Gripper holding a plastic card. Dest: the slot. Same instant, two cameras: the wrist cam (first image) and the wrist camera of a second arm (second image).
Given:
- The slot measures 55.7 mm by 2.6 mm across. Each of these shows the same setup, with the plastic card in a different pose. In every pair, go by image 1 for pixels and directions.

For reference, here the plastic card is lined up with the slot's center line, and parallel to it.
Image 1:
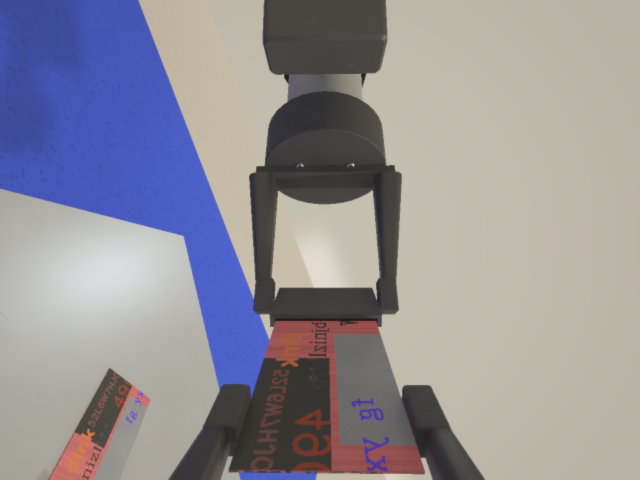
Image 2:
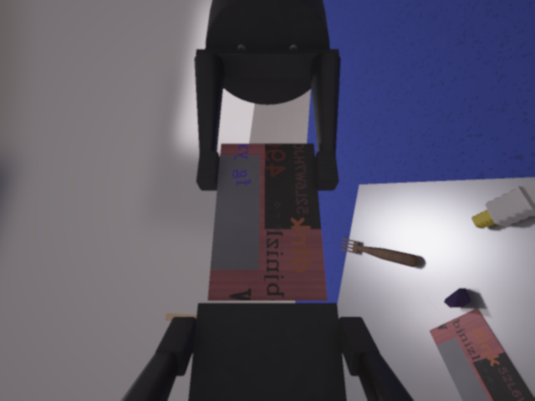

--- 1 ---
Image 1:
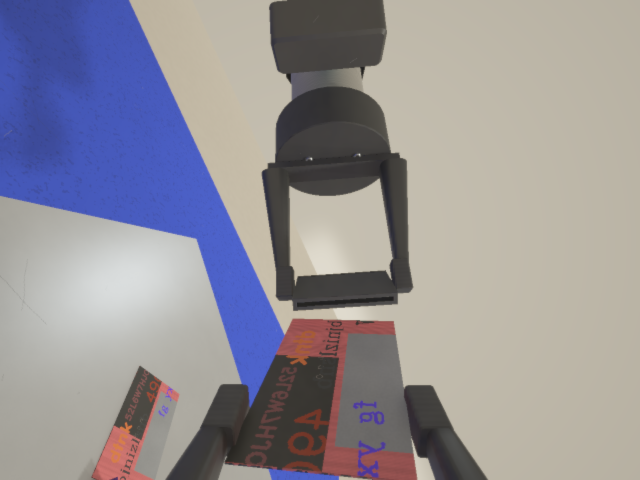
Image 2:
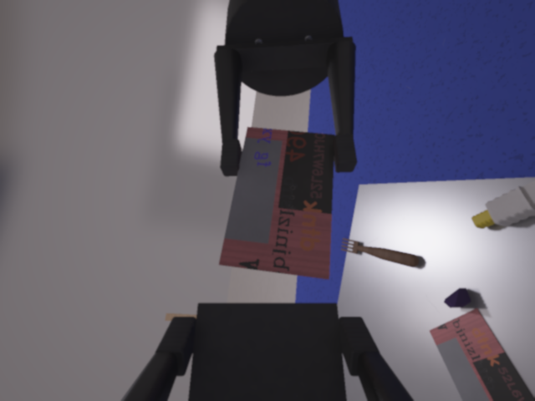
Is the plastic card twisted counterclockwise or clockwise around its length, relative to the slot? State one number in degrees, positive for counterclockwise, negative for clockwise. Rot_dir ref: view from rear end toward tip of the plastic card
-2
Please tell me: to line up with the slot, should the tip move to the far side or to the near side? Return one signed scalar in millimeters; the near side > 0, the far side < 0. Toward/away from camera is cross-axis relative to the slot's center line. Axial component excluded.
+3.8
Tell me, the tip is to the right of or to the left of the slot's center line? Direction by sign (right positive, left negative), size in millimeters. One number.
-2.9

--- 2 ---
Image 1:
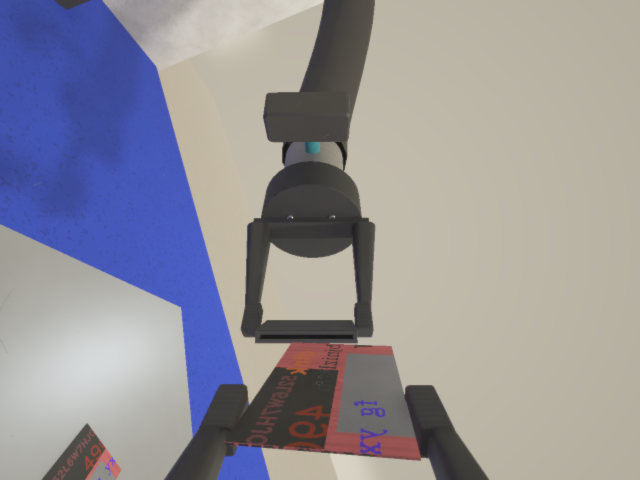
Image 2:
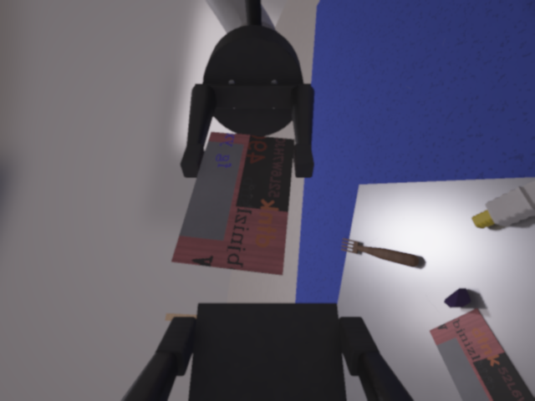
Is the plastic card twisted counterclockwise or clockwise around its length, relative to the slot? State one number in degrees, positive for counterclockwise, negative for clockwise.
0
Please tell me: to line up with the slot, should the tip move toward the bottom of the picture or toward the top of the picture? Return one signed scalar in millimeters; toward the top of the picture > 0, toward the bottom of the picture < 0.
+1.0
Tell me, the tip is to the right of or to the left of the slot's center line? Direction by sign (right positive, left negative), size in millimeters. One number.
+19.6
